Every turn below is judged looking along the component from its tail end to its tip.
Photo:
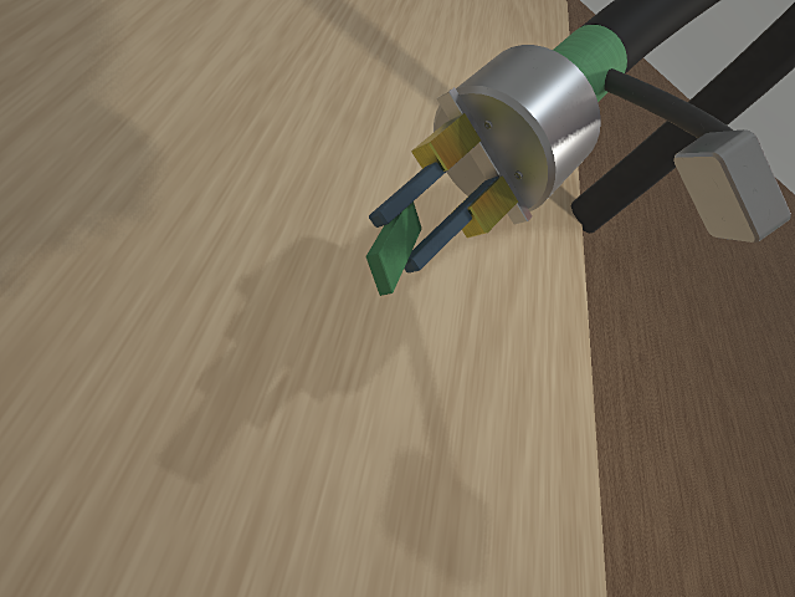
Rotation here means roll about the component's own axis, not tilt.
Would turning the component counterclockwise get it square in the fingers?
no
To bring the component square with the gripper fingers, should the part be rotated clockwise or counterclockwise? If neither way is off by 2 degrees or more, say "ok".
clockwise
